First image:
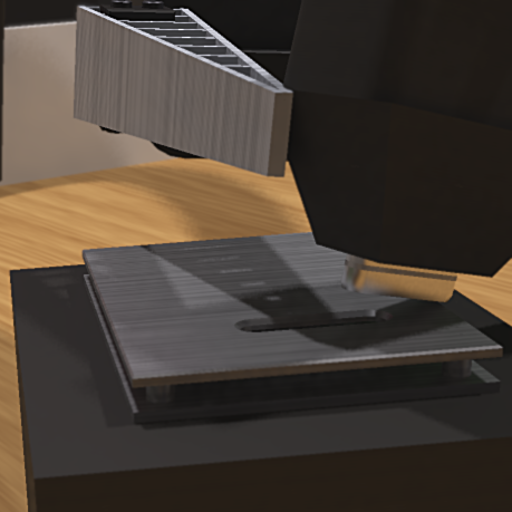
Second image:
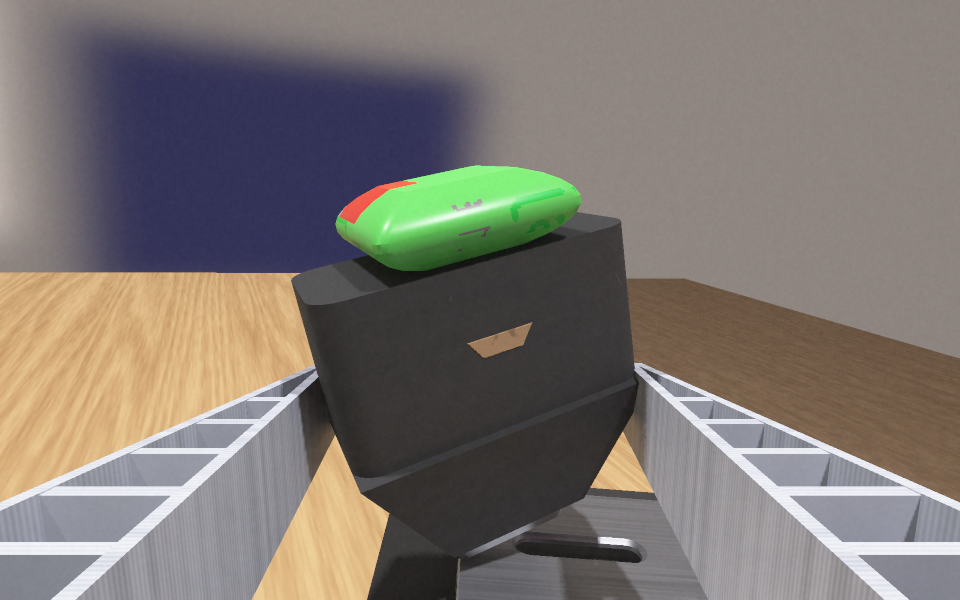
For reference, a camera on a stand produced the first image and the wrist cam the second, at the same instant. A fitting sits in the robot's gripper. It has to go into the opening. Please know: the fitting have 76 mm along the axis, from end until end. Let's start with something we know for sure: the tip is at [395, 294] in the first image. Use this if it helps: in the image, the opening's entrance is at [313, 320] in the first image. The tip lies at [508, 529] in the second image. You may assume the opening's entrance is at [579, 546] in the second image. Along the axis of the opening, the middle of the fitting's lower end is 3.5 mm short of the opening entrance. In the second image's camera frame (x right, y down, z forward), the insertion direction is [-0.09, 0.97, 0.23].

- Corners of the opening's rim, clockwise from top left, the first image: [237, 321], [379, 310], [390, 319], [245, 331]
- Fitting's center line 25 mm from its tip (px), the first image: [429, 162]
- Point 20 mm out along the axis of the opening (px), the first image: [314, 216]
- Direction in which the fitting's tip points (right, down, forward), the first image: [-0.18, 0.96, 0.21]
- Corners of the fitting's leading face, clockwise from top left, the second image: [450, 547], [552, 500], [564, 513], [459, 562]
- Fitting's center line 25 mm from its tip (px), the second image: [489, 429]
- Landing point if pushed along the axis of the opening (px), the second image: [506, 544]
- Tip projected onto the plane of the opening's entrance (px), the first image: [395, 312]
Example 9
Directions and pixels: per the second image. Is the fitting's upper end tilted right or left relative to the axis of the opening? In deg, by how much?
Left, 13°
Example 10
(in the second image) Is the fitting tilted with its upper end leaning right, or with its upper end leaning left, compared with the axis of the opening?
Left
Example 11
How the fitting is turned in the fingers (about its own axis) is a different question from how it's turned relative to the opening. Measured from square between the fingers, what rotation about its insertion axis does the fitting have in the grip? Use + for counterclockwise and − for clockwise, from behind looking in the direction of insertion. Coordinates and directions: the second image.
24°
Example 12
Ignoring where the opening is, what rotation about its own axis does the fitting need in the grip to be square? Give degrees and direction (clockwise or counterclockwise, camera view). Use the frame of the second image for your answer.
24° clockwise
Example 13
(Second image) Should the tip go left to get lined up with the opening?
No
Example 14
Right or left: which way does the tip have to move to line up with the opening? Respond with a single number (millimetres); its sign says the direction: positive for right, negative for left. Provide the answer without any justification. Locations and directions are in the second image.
16
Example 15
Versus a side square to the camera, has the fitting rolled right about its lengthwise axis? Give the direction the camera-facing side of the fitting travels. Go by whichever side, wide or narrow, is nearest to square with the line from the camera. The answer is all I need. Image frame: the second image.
Yes
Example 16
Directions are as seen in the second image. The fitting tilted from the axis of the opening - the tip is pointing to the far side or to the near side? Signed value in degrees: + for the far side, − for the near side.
8
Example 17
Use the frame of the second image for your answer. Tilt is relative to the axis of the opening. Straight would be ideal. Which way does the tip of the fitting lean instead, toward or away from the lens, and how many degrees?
Away from the lens, 8°
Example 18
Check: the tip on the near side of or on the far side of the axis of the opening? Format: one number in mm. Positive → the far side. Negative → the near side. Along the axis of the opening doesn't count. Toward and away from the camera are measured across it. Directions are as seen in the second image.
-4
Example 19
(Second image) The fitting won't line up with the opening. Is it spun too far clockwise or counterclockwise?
It's spun 24° too far counterclockwise.
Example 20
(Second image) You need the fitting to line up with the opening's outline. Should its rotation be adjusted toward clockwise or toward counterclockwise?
It should be adjusted toward clockwise.
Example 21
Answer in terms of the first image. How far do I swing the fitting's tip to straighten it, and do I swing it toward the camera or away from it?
9°, away from the camera
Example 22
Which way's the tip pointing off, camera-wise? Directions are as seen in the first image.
Toward the camera.
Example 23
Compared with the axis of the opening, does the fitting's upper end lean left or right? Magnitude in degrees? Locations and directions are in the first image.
Right, 12°
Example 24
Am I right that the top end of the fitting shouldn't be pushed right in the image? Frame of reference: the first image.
Yes
